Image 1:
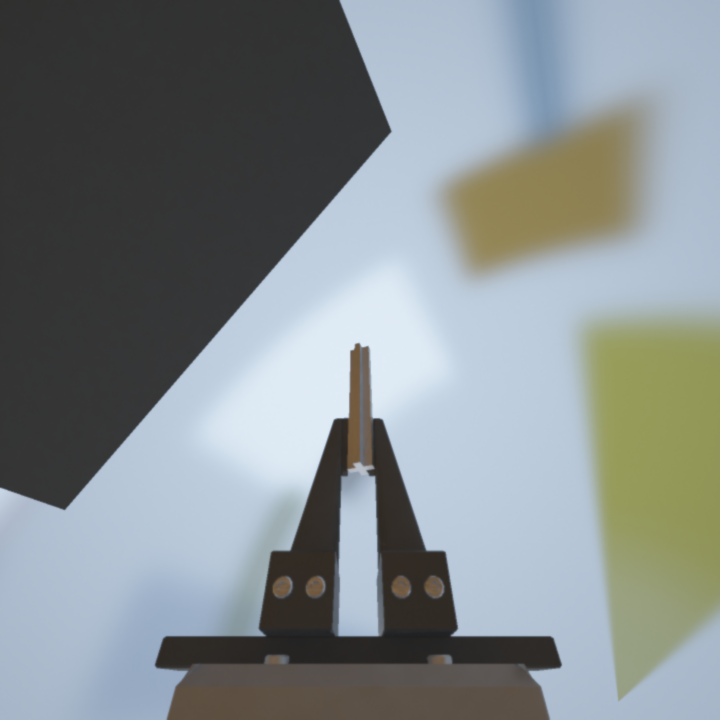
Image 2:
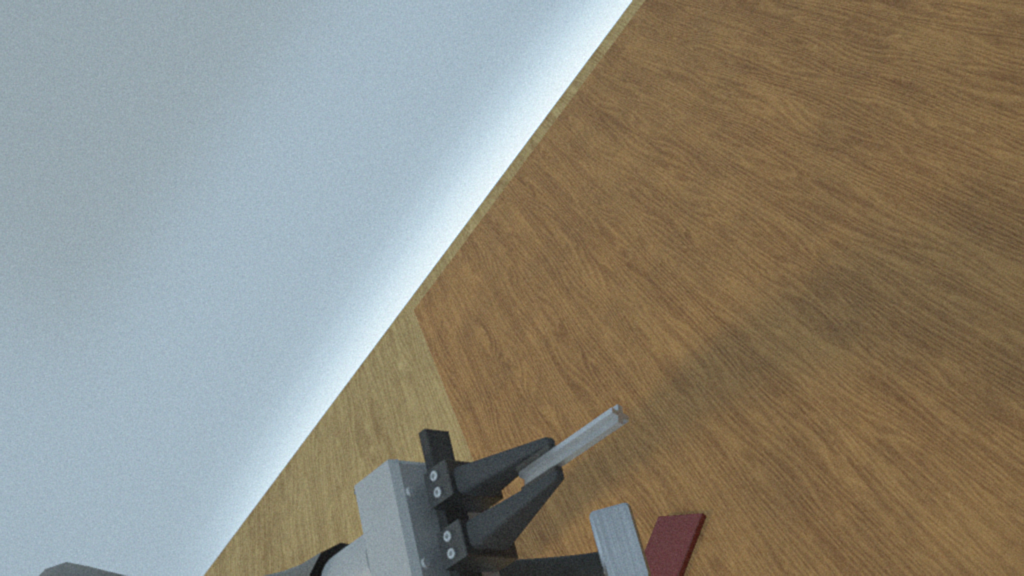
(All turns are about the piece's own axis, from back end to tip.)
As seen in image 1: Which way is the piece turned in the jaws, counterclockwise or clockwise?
counterclockwise
